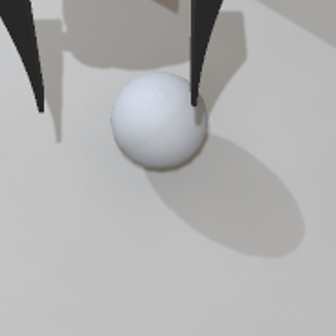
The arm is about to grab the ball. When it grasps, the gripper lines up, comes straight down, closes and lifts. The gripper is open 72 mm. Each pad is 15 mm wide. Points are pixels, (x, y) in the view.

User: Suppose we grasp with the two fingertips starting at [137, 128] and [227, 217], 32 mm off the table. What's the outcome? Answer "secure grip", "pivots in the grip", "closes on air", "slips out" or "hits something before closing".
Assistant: hits something before closing
